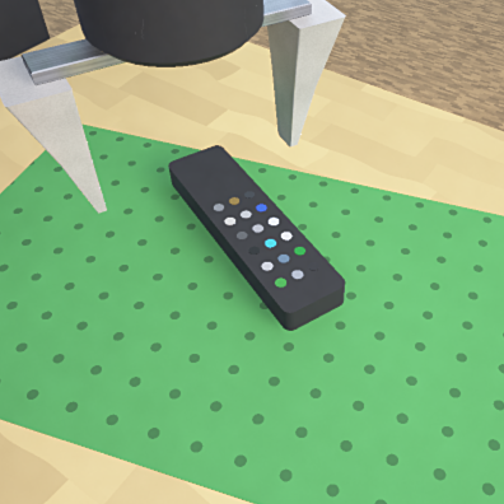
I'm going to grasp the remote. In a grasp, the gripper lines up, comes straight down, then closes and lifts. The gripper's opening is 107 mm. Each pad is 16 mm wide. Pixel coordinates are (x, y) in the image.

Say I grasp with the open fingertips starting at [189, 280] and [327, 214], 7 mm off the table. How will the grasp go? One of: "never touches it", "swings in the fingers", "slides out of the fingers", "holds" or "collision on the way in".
holds
